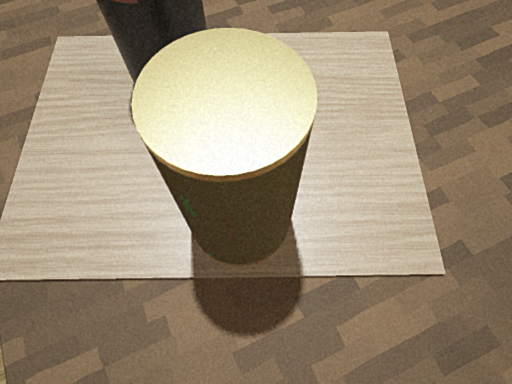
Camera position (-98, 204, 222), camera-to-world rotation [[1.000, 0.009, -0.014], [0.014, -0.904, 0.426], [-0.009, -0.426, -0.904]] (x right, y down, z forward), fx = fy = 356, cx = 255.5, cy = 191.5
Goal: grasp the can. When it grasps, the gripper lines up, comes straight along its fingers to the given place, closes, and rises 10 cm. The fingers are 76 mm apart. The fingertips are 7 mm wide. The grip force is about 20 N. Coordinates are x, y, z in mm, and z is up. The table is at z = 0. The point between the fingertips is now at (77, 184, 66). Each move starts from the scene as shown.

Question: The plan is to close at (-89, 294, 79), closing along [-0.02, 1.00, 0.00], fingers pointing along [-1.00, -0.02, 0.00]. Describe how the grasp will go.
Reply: It slips out as the fingers close.

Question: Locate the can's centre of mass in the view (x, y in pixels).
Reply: (235, 173)

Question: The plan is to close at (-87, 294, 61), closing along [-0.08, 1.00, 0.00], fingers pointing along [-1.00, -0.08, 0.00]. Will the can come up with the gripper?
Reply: No.

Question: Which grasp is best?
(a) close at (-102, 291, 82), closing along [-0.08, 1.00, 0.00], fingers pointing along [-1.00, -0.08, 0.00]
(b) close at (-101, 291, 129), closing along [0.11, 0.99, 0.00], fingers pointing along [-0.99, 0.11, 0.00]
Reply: (a)

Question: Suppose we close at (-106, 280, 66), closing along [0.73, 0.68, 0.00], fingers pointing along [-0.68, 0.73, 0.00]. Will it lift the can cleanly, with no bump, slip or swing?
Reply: Yes
